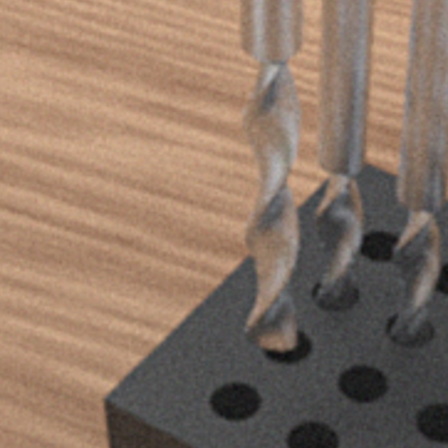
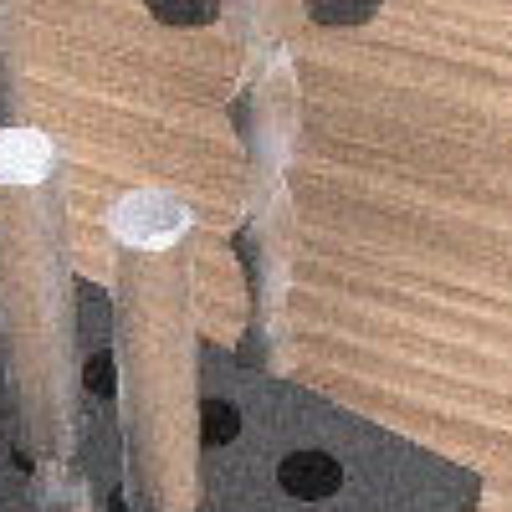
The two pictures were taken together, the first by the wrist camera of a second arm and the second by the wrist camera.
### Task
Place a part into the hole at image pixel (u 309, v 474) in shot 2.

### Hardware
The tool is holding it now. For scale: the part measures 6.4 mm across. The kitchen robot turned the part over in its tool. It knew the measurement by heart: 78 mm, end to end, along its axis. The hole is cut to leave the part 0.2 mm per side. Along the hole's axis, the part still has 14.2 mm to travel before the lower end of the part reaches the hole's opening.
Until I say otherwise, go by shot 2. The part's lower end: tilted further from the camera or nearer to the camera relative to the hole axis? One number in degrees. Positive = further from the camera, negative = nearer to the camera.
0.0

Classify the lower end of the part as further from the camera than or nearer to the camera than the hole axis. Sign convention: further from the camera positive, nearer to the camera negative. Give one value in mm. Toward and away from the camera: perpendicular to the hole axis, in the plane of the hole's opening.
2.4
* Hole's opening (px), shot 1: (235, 401)
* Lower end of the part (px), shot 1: (270, 339)
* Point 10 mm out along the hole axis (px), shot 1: (234, 348)
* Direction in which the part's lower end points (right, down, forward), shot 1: [-0.02, 0.69, 0.72]
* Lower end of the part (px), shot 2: (263, 363)
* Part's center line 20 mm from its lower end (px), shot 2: (263, 220)
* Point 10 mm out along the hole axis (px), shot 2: (311, 411)
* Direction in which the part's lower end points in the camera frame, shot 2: [0.00, 0.70, 0.72]
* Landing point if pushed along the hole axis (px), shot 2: (263, 454)
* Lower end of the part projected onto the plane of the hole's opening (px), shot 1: (270, 416)
